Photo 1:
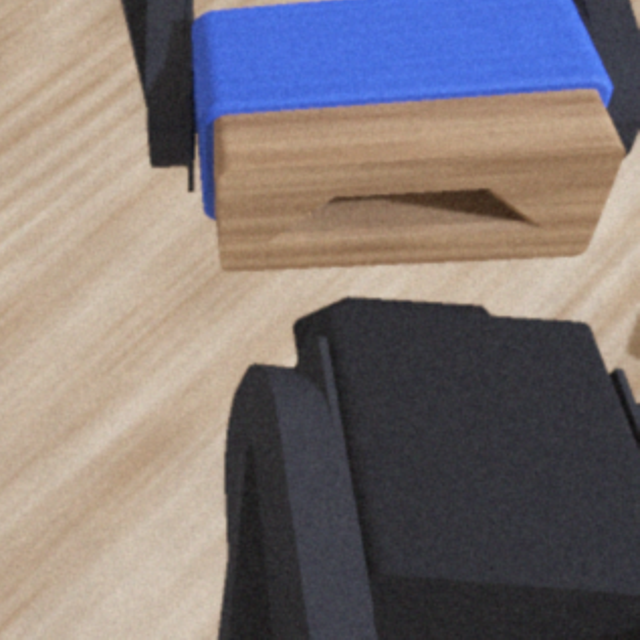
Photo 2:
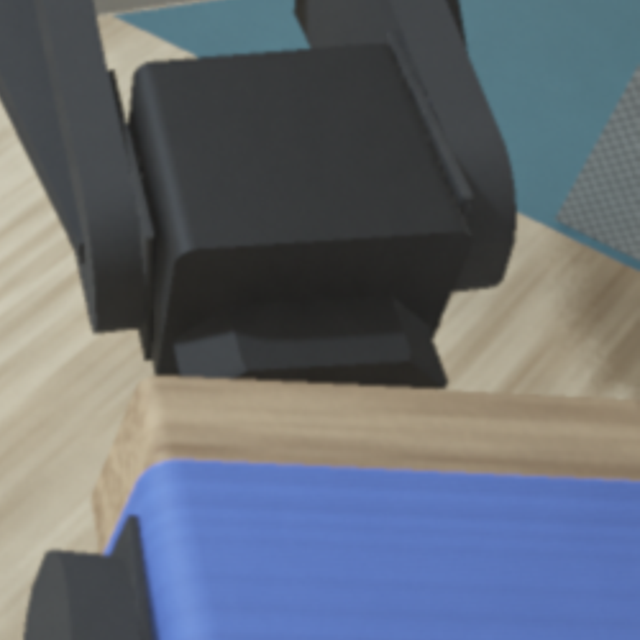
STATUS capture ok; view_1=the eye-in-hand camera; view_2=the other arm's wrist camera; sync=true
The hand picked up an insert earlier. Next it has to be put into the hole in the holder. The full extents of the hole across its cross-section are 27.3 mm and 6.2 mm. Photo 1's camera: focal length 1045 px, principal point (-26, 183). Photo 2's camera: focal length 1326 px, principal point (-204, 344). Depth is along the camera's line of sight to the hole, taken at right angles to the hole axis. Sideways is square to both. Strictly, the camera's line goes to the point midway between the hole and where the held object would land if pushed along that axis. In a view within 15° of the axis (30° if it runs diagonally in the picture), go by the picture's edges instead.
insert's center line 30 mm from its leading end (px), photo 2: (257, 160)
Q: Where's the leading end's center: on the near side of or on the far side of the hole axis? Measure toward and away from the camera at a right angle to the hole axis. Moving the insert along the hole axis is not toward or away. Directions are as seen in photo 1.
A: far side
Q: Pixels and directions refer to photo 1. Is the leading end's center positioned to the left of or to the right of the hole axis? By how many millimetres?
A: left, 2 mm
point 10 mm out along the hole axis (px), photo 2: (323, 366)
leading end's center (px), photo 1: (408, 313)
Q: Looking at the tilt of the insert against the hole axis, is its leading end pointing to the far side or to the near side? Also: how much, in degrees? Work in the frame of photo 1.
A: far side, 1 deg
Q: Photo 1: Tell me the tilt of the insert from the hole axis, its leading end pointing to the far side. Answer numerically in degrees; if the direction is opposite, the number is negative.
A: 1
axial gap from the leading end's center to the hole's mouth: 11 mm
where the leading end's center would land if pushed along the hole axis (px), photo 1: (389, 234)
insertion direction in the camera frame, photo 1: [0.08, -0.74, 0.66]
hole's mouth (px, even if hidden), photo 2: (352, 455)
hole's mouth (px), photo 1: (406, 214)
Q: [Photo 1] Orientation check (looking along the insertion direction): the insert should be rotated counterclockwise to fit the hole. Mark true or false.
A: True
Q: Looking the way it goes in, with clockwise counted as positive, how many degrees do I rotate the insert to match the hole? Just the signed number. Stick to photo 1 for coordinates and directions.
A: -10
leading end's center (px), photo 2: (323, 381)
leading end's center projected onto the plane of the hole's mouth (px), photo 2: (354, 479)
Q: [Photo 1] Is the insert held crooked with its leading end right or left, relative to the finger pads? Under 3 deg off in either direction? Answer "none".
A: none
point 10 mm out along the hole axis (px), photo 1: (424, 285)
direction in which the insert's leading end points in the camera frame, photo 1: [0.08, -0.73, 0.68]
